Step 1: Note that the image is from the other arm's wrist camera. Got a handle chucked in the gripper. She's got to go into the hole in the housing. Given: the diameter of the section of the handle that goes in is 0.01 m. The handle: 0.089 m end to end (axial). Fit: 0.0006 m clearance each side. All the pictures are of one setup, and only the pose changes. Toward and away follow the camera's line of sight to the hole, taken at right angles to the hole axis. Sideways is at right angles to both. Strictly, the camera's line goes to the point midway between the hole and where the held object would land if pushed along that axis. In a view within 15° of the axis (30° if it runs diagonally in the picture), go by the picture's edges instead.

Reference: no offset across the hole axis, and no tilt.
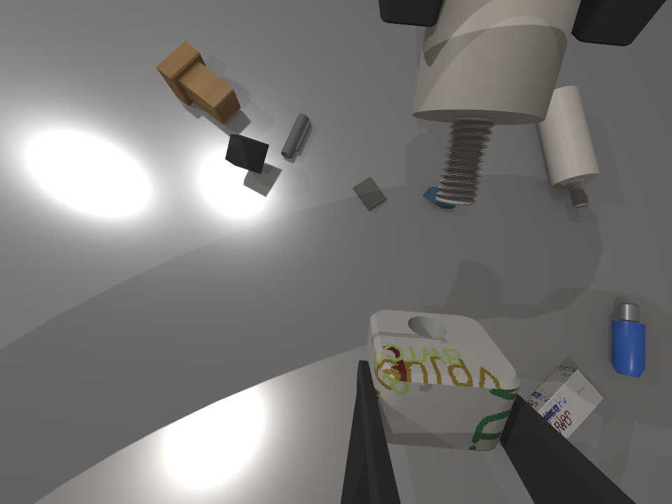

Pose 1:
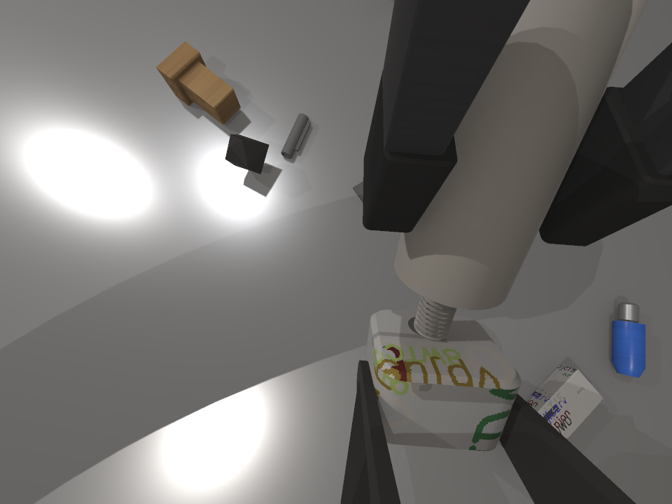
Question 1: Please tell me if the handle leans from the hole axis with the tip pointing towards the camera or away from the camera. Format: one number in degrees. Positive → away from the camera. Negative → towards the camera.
9

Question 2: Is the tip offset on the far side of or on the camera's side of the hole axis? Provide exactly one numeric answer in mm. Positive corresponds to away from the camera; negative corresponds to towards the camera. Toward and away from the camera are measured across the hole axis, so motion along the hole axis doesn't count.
-2.0

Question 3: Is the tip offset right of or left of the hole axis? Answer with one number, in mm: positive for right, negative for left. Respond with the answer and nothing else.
1.0

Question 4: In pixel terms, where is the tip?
(430, 328)

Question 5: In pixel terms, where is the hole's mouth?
(426, 326)

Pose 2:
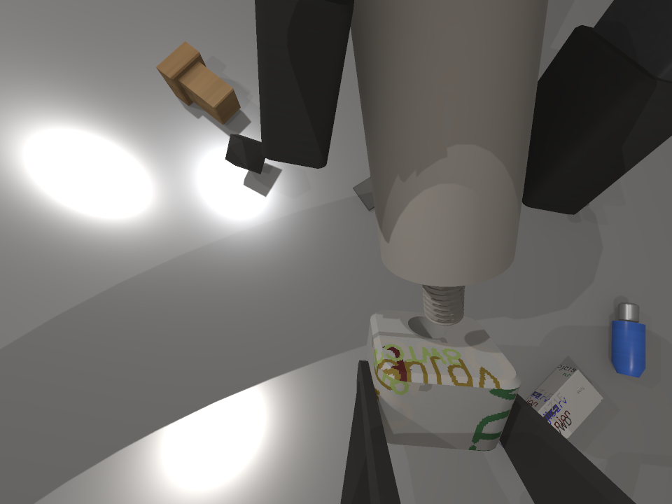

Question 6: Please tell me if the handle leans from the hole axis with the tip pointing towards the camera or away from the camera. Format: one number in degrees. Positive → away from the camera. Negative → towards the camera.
15

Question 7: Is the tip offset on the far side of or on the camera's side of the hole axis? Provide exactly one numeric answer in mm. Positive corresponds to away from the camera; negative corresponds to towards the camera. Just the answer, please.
-8.3

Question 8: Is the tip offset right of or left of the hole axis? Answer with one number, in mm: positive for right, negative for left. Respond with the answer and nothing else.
3.4

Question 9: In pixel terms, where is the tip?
(443, 313)

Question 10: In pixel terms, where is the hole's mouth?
(426, 326)

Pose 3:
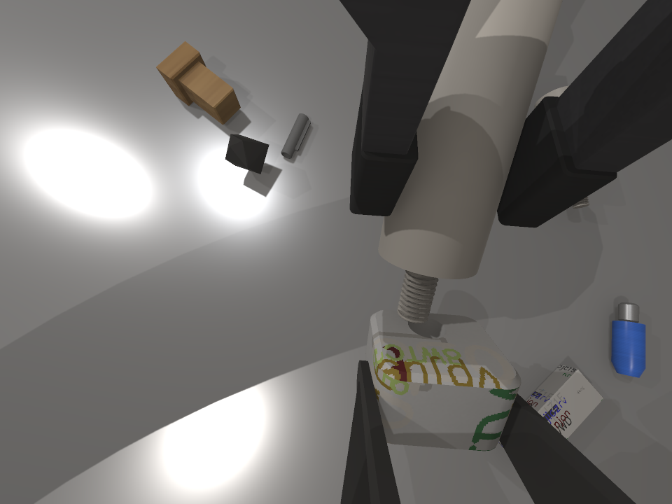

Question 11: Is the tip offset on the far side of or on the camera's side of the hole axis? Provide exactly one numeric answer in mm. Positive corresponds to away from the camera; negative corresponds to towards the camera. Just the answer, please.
2.8

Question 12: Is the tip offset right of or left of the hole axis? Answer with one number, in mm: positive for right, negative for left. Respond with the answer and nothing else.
-4.9

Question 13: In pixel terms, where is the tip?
(412, 314)

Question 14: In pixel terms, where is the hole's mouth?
(426, 326)

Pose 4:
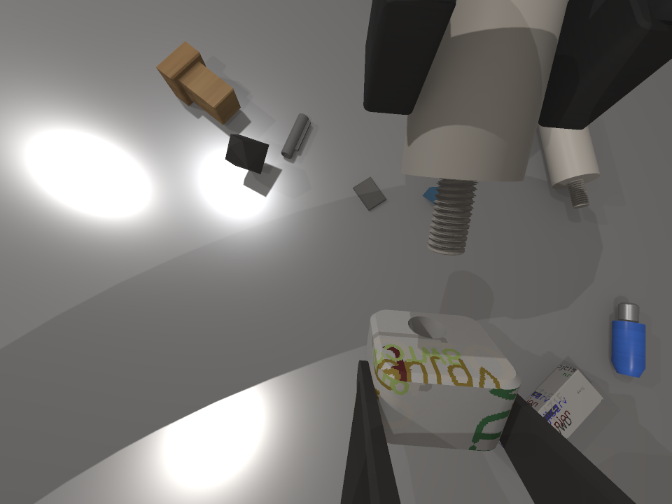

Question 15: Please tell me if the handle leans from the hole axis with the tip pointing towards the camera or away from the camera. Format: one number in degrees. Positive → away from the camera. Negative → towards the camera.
0

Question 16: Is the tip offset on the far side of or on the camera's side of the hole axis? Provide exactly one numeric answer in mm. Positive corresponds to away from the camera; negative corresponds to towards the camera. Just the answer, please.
0.2

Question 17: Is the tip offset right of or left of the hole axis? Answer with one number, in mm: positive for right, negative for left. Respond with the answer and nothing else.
0.3

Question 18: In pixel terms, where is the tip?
(445, 249)

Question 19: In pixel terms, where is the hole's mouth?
(426, 326)

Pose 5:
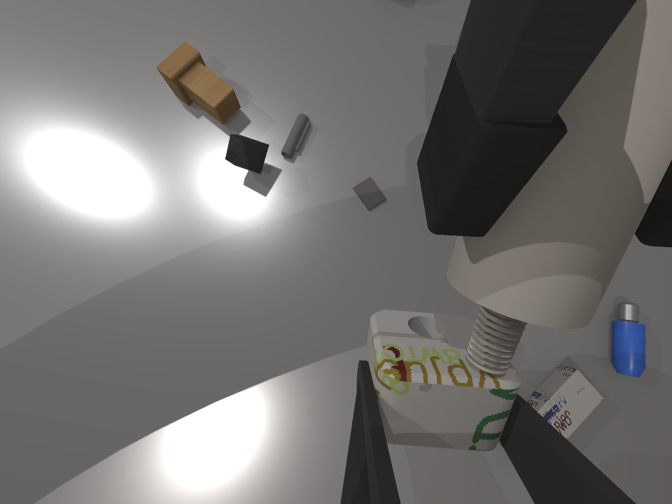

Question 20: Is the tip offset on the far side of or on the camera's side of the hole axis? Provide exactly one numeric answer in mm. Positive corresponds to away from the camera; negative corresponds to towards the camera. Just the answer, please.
-9.6

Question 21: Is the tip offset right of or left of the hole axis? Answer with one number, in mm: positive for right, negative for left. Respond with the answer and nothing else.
16.2

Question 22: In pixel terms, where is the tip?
(485, 360)

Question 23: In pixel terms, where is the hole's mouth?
(426, 326)

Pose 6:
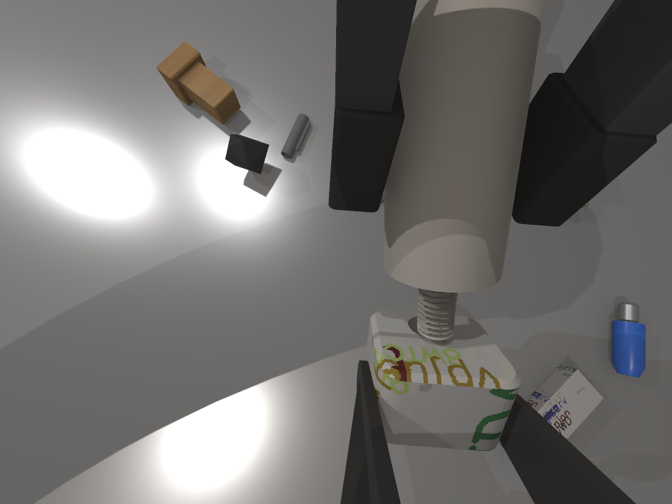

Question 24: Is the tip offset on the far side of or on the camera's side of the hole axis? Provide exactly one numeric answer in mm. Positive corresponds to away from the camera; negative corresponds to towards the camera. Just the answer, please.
-5.3

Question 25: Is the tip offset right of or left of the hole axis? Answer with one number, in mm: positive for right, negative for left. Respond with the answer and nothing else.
2.3

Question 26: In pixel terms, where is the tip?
(434, 330)

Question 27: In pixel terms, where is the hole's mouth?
(426, 326)

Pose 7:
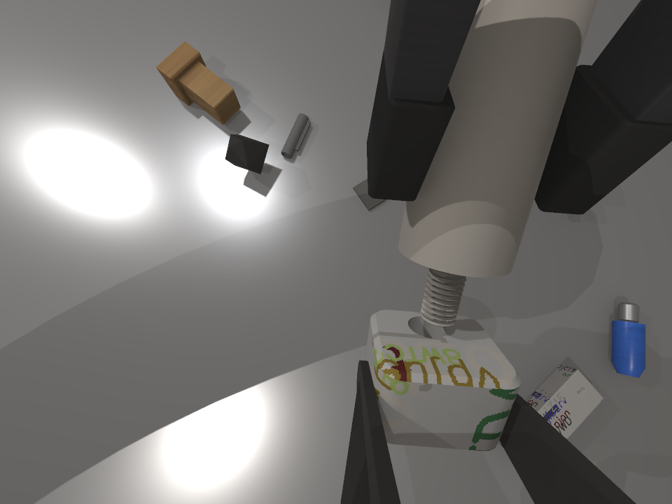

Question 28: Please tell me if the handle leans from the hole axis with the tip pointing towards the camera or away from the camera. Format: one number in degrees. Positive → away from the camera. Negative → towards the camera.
0

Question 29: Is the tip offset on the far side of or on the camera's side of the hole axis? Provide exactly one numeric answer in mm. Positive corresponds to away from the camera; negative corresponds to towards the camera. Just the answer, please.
-2.0

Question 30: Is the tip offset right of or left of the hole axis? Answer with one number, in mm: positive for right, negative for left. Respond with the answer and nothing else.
2.2

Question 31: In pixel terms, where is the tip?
(437, 317)

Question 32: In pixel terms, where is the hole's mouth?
(426, 326)
